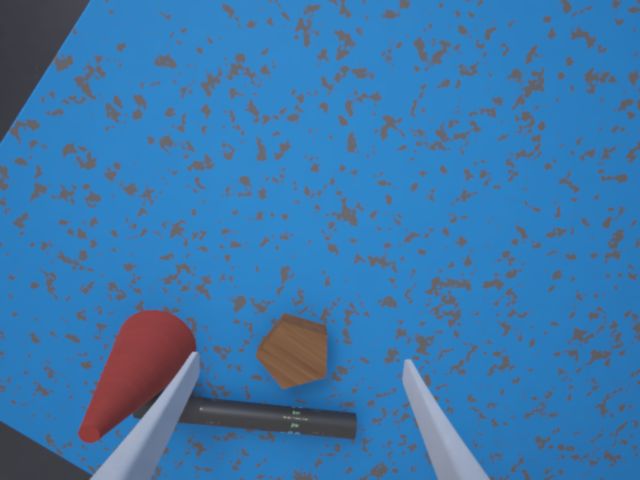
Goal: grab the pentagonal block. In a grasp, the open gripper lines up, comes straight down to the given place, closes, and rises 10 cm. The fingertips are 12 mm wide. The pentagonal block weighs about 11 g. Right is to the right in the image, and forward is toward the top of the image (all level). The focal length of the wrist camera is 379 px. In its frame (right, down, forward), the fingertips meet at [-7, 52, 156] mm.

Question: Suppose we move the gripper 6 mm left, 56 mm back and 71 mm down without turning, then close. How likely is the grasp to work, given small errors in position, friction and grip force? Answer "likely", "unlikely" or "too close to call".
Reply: unlikely

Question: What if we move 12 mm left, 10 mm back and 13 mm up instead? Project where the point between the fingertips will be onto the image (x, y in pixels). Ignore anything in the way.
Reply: [271, 409]

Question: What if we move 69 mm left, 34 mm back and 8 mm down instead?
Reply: [149, 424]
